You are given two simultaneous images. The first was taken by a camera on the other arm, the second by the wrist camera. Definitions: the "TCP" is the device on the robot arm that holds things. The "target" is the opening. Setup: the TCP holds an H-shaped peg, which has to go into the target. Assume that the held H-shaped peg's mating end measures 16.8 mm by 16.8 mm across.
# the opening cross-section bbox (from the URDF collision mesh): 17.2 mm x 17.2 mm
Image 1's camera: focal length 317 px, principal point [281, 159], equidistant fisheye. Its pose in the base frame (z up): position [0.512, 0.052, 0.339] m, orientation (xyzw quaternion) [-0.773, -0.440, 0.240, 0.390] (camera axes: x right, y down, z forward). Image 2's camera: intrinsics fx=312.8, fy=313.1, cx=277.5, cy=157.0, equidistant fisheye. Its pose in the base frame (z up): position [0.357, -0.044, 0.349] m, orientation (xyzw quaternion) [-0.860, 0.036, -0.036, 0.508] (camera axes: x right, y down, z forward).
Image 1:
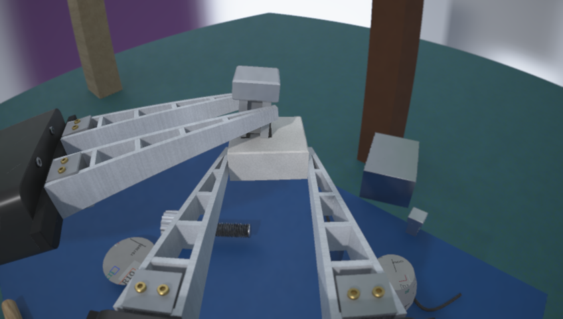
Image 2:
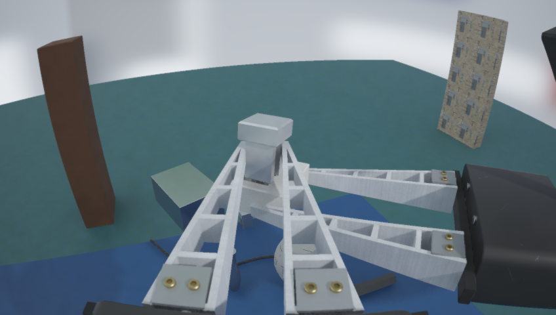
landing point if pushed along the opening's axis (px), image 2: [263, 177]
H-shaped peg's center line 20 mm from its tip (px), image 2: [265, 144]
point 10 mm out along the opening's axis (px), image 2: [260, 160]
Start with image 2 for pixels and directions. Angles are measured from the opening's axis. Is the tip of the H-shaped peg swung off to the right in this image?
No.
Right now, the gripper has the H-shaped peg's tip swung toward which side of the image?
Left
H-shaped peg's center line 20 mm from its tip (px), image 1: [255, 98]
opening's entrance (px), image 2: [259, 175]
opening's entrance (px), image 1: [256, 130]
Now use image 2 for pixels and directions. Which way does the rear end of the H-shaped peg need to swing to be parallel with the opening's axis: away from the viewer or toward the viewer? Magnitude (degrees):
toward, 5°
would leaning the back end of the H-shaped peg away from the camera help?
no
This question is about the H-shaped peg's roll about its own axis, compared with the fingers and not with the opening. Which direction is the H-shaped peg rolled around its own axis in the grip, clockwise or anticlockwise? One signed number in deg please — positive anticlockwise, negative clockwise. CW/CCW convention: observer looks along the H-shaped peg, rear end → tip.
-22
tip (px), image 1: [253, 130]
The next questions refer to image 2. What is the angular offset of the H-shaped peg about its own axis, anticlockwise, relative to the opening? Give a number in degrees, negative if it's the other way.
-1
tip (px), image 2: [263, 175]
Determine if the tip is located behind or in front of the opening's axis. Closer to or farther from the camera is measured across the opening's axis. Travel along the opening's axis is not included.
in front
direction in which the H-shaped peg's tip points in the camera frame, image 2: [-0.07, 0.92, 0.38]
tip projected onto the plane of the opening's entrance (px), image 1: [253, 132]
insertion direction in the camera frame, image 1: [0.00, 0.82, 0.58]
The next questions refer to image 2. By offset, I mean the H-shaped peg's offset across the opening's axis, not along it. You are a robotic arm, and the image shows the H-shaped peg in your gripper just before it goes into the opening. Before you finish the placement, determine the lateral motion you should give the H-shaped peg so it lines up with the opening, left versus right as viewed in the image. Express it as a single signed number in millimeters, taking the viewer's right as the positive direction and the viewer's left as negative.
-2 mm
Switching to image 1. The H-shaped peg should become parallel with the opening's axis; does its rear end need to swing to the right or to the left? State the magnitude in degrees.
left, 5°
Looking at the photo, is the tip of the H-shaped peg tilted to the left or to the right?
To the left.
